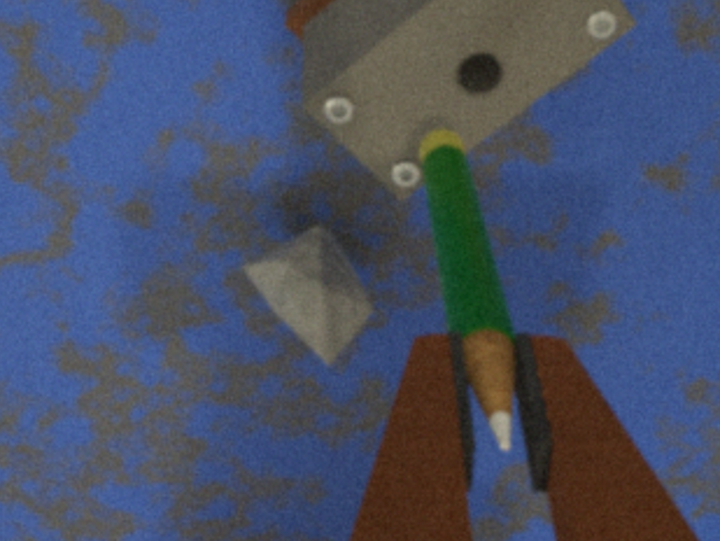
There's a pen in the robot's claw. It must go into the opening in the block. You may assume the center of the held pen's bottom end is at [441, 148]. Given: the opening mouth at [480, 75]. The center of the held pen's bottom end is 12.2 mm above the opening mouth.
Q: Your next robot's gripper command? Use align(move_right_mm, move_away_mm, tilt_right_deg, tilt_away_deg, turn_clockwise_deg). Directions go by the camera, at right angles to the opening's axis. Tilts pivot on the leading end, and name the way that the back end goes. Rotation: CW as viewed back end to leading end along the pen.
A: align(11.2, -7.3, -1, 11, 0)

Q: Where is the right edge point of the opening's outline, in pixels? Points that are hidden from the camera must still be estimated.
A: [502, 70]

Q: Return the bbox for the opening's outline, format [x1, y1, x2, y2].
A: [458, 55, 503, 95]

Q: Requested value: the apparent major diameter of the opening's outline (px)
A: 46 px

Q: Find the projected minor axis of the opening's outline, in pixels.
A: 40 px

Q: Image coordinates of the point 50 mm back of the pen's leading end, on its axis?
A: [466, 265]

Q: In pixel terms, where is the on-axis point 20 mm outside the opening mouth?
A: [495, 124]

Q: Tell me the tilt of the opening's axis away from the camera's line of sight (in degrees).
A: 29°

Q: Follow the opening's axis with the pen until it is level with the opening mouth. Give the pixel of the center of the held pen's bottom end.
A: [435, 118]
